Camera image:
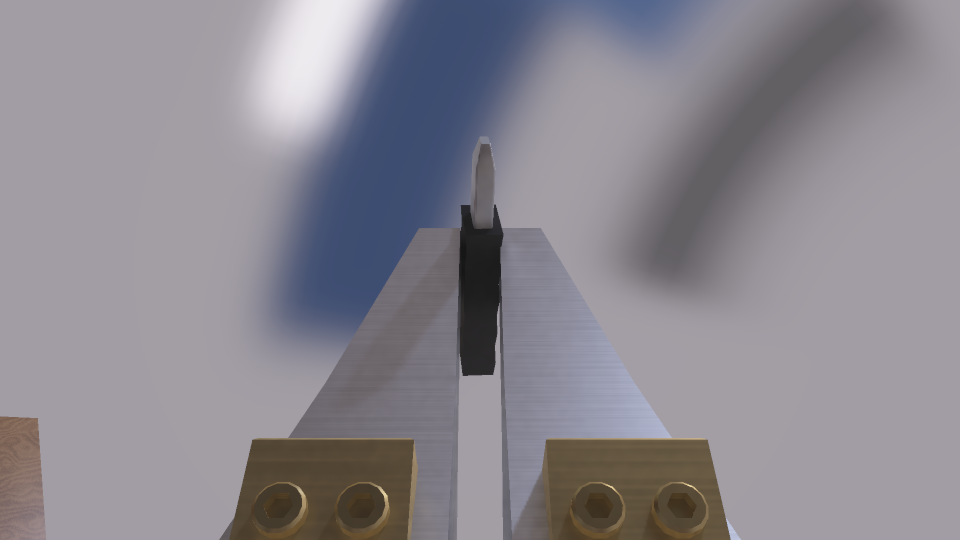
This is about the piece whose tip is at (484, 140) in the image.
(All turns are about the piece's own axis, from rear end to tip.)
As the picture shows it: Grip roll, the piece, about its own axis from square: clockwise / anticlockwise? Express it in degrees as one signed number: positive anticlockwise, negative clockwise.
6
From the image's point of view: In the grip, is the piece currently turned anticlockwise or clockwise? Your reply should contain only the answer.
Anticlockwise
